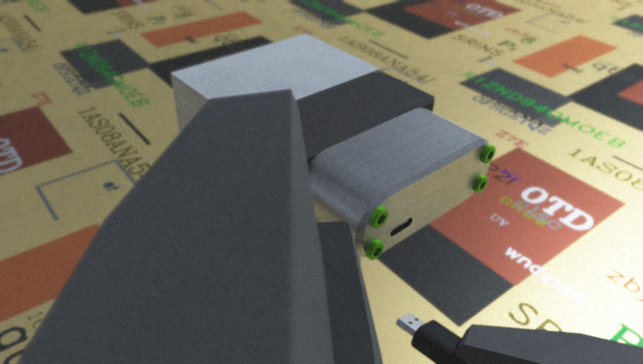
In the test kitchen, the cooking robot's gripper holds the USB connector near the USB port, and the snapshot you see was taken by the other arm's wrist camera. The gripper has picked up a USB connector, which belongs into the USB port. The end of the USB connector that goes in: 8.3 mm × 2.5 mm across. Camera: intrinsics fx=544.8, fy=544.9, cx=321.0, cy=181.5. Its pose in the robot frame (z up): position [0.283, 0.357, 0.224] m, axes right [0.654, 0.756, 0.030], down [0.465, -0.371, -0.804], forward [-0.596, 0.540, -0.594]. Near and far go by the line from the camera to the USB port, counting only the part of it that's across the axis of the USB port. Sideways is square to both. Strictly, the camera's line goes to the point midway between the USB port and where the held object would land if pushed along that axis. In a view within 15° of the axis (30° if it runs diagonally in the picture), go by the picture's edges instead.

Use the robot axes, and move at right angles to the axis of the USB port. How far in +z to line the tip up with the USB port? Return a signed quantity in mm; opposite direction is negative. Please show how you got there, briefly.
Move down in the image ≈ -20.1 mm, along [0.00, -0.78, -0.63]
Move away from the camera ≈ -26.3 mm, along [0.00, 0.63, -0.78]
z: -20.1 × -0.63 + -26.3 × -0.78 = 33.2 mm
Answer: 33.2
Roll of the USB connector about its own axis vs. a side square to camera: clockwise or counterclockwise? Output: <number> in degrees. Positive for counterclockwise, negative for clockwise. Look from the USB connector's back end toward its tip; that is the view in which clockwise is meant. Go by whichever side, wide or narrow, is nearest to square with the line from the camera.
29
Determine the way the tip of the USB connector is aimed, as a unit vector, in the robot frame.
[-1.00, -0.09, -0.01]
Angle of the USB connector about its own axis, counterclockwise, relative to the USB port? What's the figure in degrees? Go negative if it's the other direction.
-24
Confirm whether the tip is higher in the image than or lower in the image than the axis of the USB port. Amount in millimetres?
lower, 20.1 mm
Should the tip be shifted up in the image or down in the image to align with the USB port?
up
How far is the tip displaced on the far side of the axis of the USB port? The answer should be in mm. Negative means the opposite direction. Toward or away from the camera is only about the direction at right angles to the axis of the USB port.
26.3
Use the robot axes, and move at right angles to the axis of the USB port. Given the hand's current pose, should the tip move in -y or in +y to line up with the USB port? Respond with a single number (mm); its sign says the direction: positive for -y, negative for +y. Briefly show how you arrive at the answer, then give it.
Move down in the image ≈ -20.1 mm, along [0.00, -0.78, -0.63]
Move away from the camera ≈ -26.3 mm, along [0.00, 0.63, -0.78]
y: -20.1 × -0.78 + -26.3 × 0.63 = -0.9 mm
Answer: 0.9
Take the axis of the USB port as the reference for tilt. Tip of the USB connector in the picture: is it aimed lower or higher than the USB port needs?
lower
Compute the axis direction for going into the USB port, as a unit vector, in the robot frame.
[-1.00, 0.00, 0.00]
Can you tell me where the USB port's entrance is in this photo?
[401, 226]
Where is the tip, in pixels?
[403, 318]
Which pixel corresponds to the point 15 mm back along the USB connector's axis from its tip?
[445, 348]
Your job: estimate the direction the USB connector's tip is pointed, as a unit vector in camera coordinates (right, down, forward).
[-0.72, -0.42, 0.55]
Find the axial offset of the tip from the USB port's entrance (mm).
5.0 mm
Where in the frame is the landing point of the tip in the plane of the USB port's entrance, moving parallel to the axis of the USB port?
[390, 308]
